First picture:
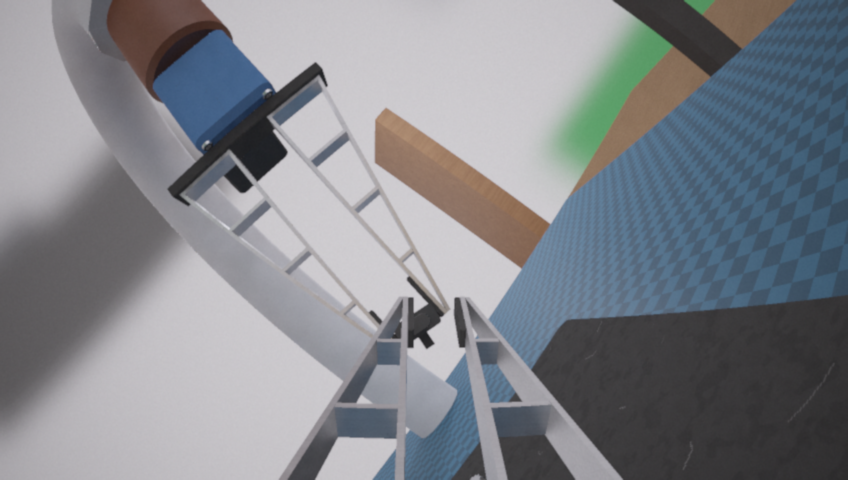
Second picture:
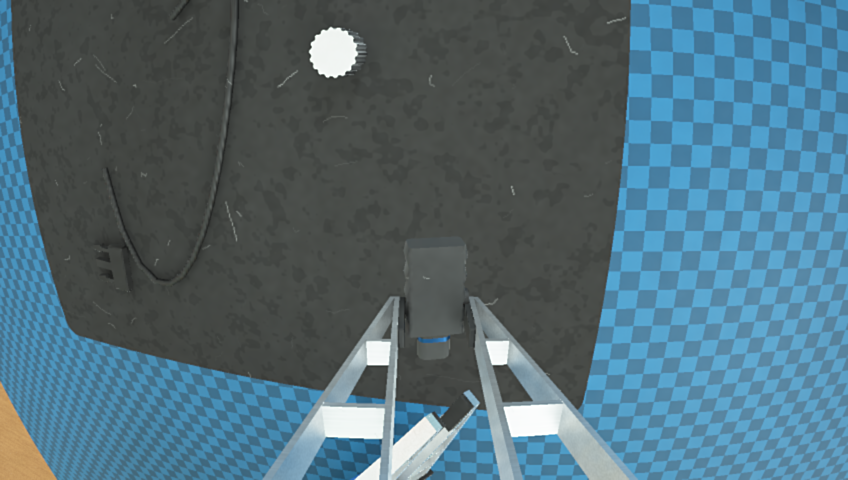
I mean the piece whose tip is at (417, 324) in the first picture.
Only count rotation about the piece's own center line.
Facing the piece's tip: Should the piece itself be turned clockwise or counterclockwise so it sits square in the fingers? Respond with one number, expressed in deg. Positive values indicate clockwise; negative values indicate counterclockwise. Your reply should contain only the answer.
-9
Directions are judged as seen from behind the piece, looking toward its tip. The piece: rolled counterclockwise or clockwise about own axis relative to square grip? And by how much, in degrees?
9° counterclockwise
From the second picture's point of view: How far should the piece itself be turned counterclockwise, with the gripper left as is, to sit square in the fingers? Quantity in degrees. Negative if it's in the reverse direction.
-9
